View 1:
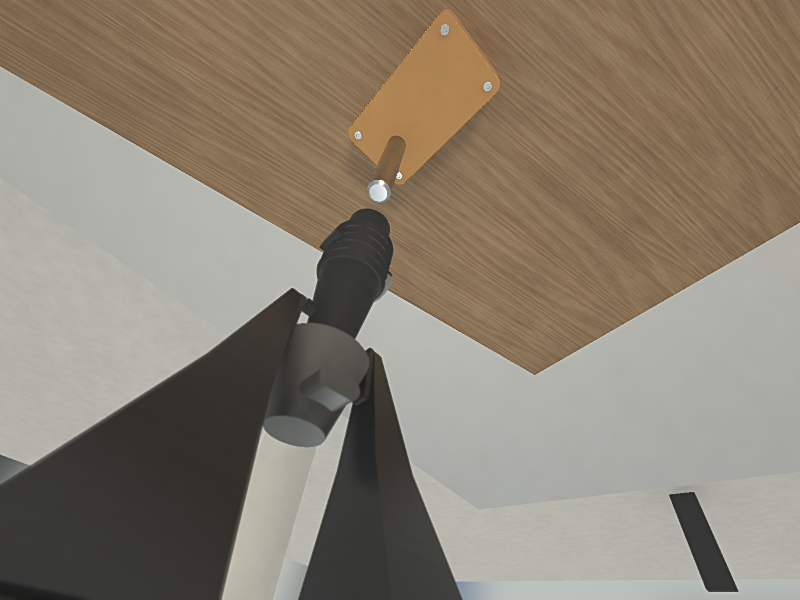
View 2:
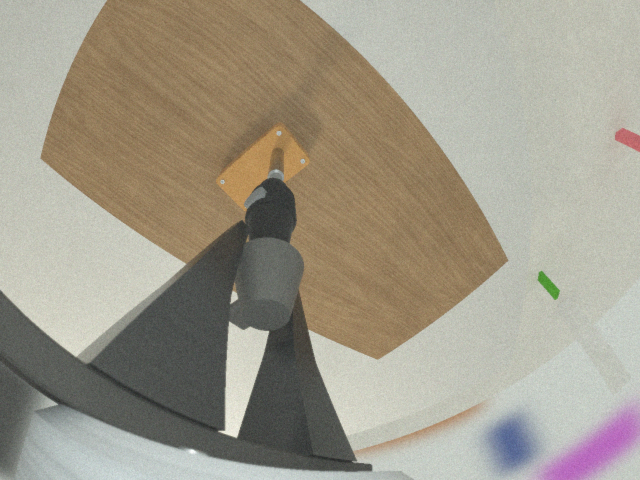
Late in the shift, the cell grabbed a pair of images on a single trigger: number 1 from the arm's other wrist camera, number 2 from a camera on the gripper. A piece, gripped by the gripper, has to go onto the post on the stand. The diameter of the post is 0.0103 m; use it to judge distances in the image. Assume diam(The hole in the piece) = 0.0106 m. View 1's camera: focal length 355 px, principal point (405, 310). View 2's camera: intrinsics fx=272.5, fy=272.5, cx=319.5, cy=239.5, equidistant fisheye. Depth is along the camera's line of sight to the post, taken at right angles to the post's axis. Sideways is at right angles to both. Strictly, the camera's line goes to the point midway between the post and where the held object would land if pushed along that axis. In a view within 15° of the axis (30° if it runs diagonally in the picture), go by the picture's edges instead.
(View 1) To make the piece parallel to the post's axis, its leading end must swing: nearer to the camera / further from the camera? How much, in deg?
0°
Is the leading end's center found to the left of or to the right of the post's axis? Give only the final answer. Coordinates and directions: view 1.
Right
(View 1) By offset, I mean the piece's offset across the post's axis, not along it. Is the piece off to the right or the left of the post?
It's off to the right.
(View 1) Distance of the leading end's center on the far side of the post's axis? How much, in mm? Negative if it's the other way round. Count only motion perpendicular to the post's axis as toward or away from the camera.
1.3
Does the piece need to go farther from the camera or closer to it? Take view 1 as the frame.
Closer to the camera, by 1.3 mm.
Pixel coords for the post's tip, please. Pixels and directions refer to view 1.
(378, 193)
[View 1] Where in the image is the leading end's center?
(369, 227)
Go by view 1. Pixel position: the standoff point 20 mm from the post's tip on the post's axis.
(369, 216)
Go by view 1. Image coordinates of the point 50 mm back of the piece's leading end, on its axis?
(334, 321)
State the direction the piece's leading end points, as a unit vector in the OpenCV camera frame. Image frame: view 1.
[0.12, -0.68, 0.72]
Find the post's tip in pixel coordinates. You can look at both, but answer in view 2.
(275, 178)
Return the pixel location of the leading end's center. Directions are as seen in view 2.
(273, 191)
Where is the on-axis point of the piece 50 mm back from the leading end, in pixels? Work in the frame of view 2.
(269, 246)
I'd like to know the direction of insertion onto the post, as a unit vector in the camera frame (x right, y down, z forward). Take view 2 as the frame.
[-0.12, -0.55, 0.83]
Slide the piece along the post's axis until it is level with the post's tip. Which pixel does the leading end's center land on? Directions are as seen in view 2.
(274, 175)
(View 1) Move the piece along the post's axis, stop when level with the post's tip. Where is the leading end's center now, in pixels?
(380, 197)
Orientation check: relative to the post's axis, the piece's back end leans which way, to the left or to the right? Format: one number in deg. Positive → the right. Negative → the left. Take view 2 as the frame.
0
